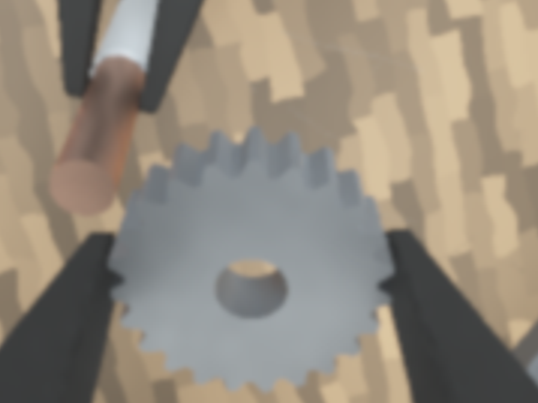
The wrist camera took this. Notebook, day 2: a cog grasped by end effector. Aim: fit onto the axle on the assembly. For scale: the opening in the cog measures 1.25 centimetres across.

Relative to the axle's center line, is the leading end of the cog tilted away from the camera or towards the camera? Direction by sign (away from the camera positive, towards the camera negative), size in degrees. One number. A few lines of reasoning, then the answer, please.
If it were straight, the cog would be seen about 37° from end-on
It's seen about 33° from end-on
Its rear end leans 37 - 33 = 4° towards the camera, so its leading end points away from the camera
Answer: 4
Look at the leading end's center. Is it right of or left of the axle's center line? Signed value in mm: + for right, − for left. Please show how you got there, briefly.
Leading end at (252, 248), axle at (82, 189)
Gap along the axis ≈ 8.5 mm
Pushed straight on, it lands at (252, 222)
Its miss has a component of 172.9 px right
Scale that way ≈ 5.34 px/mm
Offset = 172.9 / 5.34 = 32.4 mm
Answer: 32.4
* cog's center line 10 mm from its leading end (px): (251, 280)
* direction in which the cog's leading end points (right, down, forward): [-0.01, -0.57, 0.82]
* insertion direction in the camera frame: [-0.03, -0.63, 0.78]
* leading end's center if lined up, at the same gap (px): (73, 214)
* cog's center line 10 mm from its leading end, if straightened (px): (253, 283)
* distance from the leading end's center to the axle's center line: 32.4 mm
